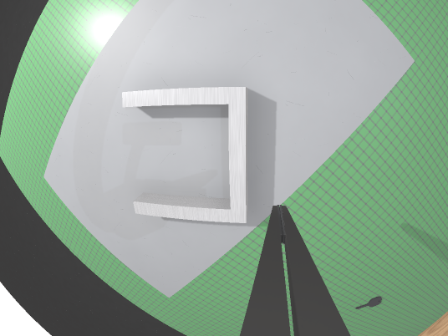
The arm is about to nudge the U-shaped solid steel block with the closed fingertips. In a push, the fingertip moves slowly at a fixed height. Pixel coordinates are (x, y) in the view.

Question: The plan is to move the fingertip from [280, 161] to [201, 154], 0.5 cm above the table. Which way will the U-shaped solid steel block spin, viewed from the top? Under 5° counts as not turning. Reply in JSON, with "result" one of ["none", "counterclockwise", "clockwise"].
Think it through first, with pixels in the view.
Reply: In the view, it goes mostly left.
The center of mass is at [199, 155].
The push's line passes through the center of mass.
Pushing left, through the center of mass, slides it with almost no turn.
Answer: {"result": "none"}
